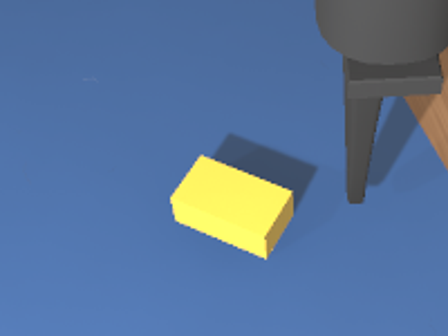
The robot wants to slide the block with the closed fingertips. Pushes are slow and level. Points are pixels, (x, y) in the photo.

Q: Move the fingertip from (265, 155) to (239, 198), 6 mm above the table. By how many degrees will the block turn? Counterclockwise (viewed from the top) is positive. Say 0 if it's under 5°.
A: 0
